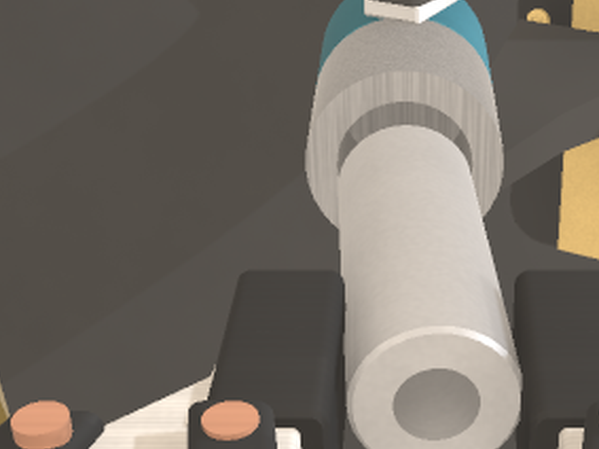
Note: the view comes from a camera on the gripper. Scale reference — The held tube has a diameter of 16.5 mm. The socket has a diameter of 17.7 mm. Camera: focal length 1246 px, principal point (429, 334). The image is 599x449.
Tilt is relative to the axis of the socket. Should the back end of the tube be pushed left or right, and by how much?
Left, 3°
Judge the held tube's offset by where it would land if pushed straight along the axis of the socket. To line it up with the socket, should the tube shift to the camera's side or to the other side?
the other side
